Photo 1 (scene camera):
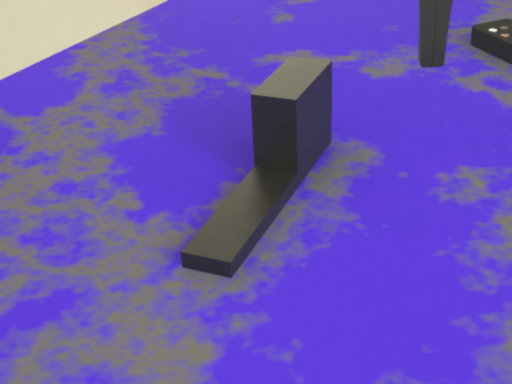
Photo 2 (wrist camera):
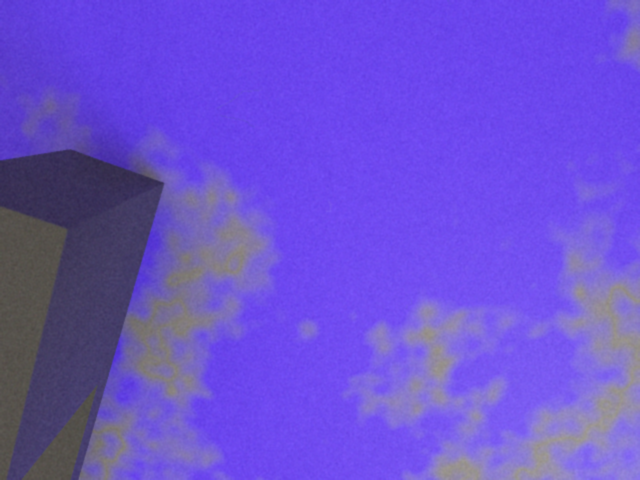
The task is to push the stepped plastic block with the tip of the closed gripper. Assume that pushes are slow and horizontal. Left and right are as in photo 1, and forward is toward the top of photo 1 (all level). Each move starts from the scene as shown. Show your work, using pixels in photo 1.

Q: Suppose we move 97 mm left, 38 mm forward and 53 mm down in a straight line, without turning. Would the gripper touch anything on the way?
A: Path of the gripper's tip: (430, 64) to (271, 125)
Height above the table: 75 mm to 22 mm
After 70 mm, a finger hits the stepped plastic block at (318, 74).
Answer: Yes.

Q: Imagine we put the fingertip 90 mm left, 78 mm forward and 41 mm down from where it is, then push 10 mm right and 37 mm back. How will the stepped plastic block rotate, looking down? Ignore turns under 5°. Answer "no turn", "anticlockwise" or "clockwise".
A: Center of mass: (284, 137)
Path: (278, 86) to (294, 106)
Looking along the push, its line passes 15 mm left of the center of mass.
Pushing on the left turns it clockwise.
Answer: clockwise

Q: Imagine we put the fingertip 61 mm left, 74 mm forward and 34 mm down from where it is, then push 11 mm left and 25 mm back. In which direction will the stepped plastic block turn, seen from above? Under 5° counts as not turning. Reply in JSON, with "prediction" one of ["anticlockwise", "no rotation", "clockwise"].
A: Center of mass: (284, 137)
Path: (319, 76) to (306, 90)
The line of the push goes through the center of mass.
That leaves almost no lever to turn it.
Answer: {"prediction": "no rotation"}
